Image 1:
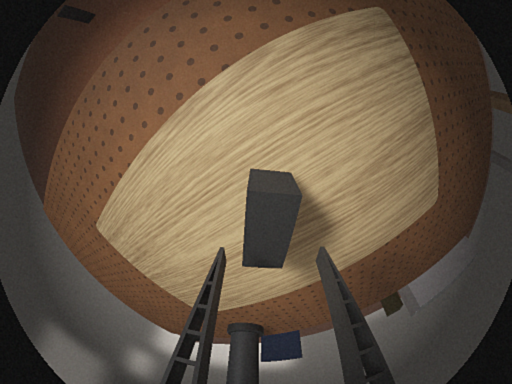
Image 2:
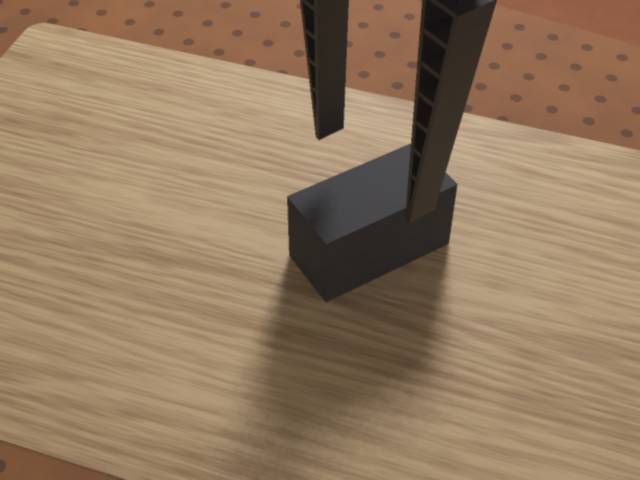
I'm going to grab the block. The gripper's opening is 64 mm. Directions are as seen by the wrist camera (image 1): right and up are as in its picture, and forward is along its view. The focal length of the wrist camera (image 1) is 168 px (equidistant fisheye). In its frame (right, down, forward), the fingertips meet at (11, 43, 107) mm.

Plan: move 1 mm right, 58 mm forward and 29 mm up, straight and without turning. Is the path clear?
No.

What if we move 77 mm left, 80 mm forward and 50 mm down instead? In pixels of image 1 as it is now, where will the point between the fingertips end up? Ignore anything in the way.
(203, 267)

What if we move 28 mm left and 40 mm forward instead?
(237, 239)
